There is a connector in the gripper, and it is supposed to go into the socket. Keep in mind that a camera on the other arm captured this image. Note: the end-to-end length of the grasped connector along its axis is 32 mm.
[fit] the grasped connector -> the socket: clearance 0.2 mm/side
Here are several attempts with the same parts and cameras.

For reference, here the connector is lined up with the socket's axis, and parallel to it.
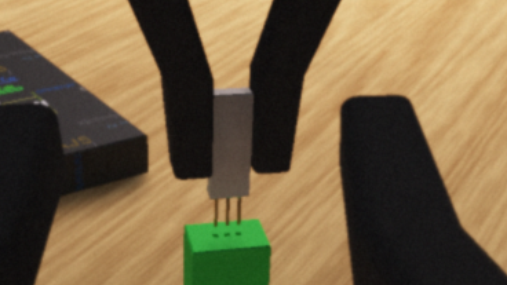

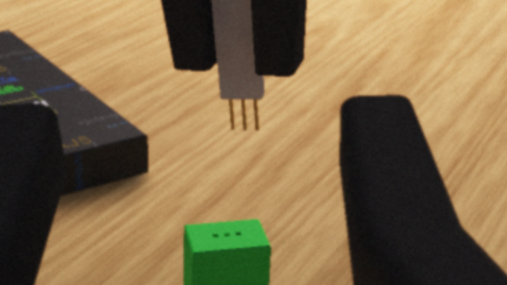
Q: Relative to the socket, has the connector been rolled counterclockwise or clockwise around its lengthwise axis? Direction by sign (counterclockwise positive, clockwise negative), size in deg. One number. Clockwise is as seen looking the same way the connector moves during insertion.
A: -22
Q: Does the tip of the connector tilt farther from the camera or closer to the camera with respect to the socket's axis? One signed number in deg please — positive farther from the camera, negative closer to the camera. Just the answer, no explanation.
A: 2
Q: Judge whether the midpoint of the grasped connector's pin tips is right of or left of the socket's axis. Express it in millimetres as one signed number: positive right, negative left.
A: 3.2
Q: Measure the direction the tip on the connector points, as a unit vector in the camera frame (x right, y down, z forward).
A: [0.05, 0.88, 0.47]

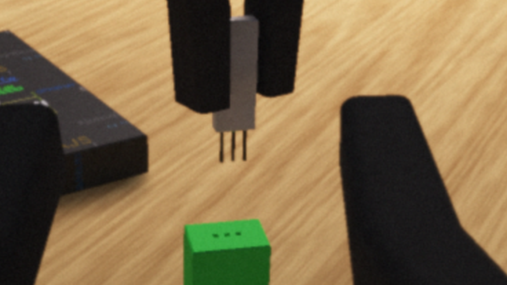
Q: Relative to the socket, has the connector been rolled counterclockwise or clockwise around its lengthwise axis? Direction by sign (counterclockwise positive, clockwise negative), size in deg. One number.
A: 3
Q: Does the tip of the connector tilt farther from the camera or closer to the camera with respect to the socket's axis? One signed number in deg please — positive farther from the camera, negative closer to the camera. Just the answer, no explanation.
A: -3
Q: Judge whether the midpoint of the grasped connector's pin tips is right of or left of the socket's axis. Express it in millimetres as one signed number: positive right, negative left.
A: 0.8
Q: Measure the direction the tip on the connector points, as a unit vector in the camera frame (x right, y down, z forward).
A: [-0.04, 0.92, 0.39]

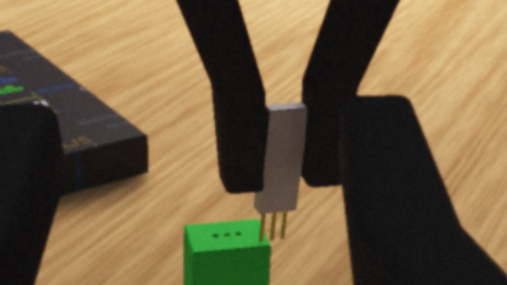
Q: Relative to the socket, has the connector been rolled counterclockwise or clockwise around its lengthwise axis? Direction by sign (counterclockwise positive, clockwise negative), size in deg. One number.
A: 9
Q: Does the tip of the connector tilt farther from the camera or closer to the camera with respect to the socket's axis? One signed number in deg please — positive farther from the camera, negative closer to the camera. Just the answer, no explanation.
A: -1
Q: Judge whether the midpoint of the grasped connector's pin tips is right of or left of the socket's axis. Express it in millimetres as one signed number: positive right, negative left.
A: 9.8
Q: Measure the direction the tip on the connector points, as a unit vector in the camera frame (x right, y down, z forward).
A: [-0.10, 0.90, 0.42]

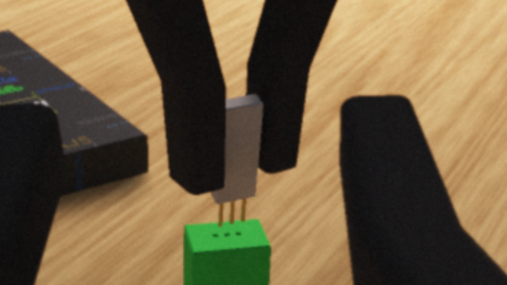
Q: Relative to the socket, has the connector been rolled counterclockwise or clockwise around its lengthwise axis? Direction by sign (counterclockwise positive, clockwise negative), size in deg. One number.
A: 9
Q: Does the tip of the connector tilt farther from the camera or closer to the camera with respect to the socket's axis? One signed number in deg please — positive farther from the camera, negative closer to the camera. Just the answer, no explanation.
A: 12
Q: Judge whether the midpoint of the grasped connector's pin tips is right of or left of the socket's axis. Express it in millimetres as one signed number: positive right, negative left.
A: 0.9
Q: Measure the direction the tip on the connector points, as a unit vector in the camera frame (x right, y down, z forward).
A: [-0.08, 0.79, 0.61]

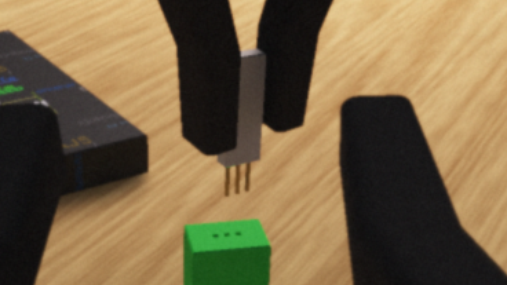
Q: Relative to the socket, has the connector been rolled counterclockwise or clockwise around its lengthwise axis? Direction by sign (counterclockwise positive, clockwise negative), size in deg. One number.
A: 19
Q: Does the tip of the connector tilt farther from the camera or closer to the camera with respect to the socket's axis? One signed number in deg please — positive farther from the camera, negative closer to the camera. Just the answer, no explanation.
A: -2
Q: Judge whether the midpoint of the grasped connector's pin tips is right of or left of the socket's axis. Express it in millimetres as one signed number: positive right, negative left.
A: 1.9
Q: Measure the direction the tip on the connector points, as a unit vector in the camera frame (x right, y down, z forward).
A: [-0.06, 0.91, 0.41]

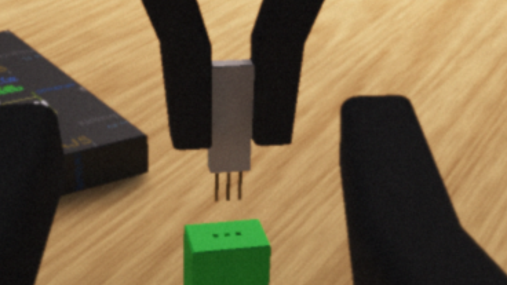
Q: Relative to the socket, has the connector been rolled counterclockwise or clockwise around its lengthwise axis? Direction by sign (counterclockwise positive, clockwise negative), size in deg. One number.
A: 0
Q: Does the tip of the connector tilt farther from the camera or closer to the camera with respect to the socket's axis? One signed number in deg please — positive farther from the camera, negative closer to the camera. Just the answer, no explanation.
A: 0
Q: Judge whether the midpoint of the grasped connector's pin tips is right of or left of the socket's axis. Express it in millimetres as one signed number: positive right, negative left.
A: 0.0
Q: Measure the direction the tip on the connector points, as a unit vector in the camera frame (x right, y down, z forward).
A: [-0.05, 0.90, 0.44]

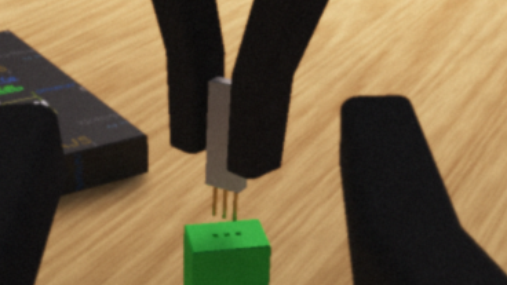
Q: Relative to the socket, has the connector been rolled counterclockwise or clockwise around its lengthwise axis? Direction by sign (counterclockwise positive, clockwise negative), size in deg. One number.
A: -40
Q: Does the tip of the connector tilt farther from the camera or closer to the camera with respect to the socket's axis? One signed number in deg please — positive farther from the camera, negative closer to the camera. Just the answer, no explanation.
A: -5
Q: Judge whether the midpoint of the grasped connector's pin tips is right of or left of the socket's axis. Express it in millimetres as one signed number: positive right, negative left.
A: -0.7
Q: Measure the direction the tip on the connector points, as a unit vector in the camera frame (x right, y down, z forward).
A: [-0.07, 0.93, 0.36]
